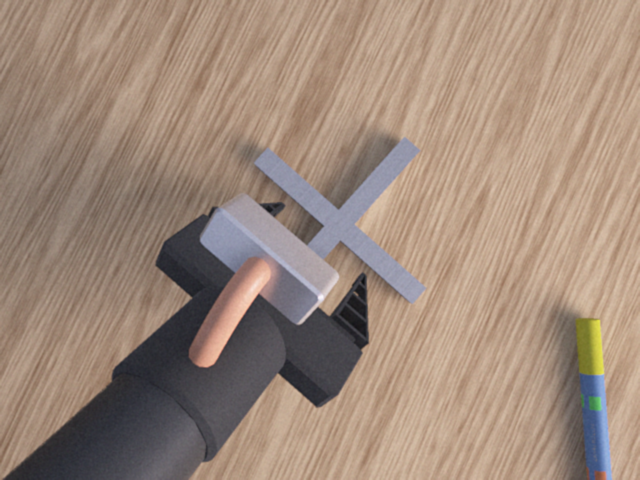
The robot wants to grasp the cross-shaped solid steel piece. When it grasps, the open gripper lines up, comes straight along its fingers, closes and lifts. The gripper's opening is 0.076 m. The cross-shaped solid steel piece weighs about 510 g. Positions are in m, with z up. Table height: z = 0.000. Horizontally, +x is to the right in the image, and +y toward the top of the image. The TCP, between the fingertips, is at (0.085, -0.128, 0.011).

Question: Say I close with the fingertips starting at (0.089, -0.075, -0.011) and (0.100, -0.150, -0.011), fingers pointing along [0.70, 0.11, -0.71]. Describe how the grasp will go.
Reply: A finger hits the cross-shaped solid steel piece on the way in.
